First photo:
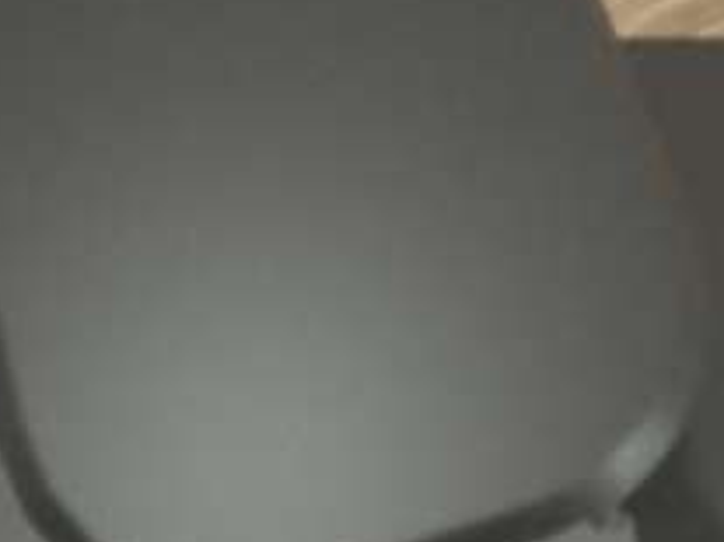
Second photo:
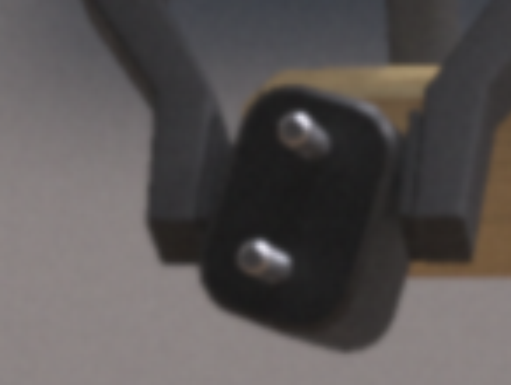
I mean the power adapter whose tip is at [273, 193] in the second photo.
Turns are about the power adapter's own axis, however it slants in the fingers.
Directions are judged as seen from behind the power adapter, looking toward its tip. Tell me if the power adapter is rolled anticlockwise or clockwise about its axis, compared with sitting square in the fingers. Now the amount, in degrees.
Anticlockwise, 17°

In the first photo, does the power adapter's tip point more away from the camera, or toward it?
Away

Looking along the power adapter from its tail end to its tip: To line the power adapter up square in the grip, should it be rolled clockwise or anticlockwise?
Clockwise

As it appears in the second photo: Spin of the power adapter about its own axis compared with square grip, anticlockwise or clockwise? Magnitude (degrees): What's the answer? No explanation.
Clockwise, 17°
